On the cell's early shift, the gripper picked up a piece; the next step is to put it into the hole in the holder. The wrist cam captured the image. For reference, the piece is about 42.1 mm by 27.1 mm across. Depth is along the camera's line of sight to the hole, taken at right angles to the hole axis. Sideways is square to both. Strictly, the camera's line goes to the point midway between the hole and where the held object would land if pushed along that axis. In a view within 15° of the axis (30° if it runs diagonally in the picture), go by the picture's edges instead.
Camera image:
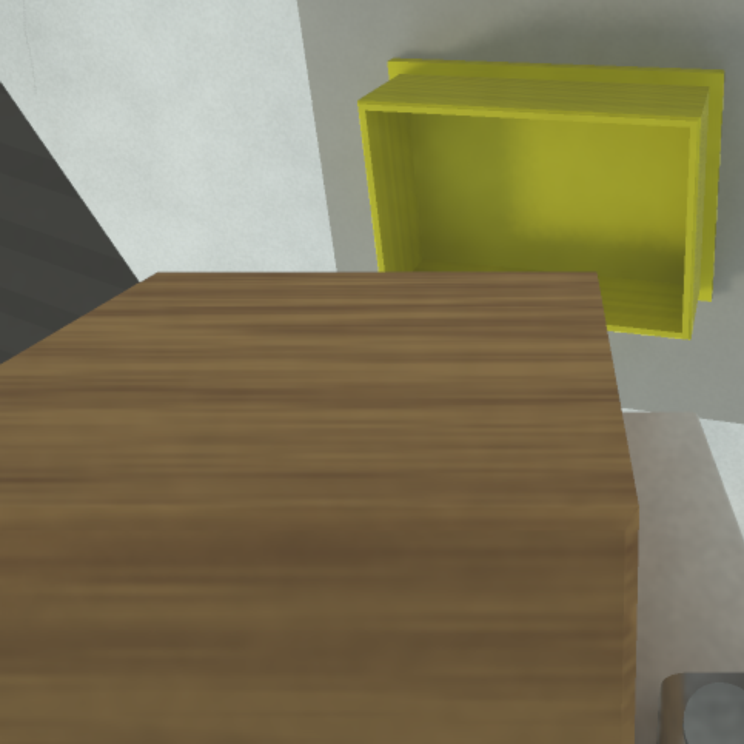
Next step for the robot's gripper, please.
Tilt the piece's rear end 5° left and 18° to the far side, pivoting on its leading end. Shift the piece 2 mm right. Then push it straight in.

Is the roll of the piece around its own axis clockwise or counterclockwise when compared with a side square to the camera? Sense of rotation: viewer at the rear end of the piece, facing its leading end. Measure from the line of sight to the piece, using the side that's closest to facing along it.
counterclockwise

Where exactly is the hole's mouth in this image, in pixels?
(524, 222)

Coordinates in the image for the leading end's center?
(384, 400)

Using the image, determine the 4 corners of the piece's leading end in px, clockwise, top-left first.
(169, 277), (588, 277), (586, 517), (190, 517)

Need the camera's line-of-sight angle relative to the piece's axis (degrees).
27°

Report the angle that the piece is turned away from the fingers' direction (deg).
24°

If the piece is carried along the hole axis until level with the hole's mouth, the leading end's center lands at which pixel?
(509, 221)
